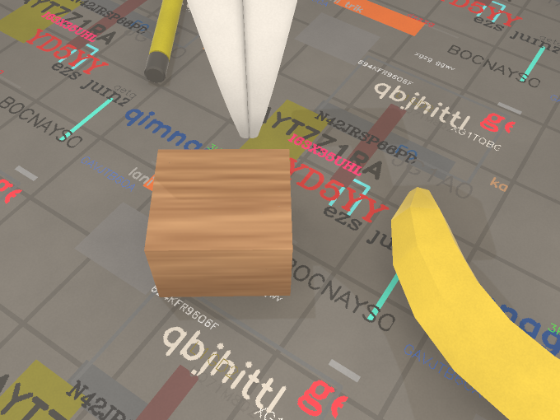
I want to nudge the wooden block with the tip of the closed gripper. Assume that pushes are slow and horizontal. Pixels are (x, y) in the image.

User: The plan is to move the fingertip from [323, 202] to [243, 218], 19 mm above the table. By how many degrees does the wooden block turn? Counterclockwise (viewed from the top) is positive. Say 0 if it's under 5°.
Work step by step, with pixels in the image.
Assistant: In the image, it goes mostly left.
The center of mass is at [224, 222].
The push's line passes through the center of mass.
Pushing left, through the center of mass, slides it with almost no turn.
Answer: 0
